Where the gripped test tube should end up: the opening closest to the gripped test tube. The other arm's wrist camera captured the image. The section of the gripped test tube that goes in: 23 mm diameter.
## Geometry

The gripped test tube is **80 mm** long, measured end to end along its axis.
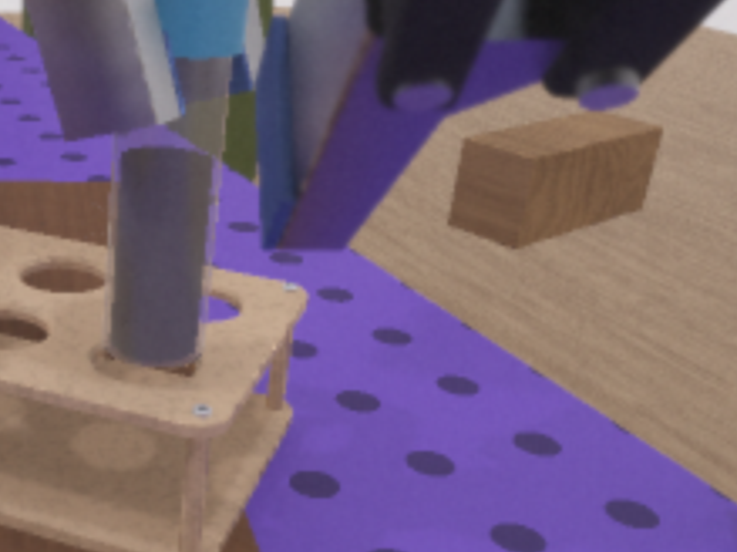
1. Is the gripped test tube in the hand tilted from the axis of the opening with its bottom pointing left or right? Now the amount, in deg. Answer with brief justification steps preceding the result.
Bottom at [152, 349]
50 mm back along its center line: [169, 129]
If it were straight, that would be at [168, 132]
The difference has a component of 0.3 px right
At about 4.84 px/mm, that's 0.3 / 4.84 = 0.1 mm
Its top leans asin(0.1 / 50) = 0° that way
Answer: 0°

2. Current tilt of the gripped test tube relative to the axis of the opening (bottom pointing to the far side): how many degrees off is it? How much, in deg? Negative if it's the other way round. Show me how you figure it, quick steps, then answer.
If it were straight, the gripped test tube would be seen about 64° from end-on
It's seen about 66° from end-on
Its top leans 66 - 64 = 2° to the far side, so its bottom points to the near side
Answer: -2

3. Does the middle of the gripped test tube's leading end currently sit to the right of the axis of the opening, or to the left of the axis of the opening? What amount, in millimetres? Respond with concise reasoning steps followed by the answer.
Bottom at [152, 349], opening at [144, 358]
Gap along the axis ≈ 4.7 mm
Pushed straight in, it lands at [151, 367]
Its miss has a component of 7.2 px right
Scale that way ≈ 4.38 px/mm
Offset = 7.2 / 4.38 = 1.6 mm
Answer: 1.6 mm right

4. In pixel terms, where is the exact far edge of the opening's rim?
[146, 336]

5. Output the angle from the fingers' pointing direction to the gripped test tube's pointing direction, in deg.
19

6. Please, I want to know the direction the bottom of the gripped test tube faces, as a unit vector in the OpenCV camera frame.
[-0.05, 0.92, 0.40]
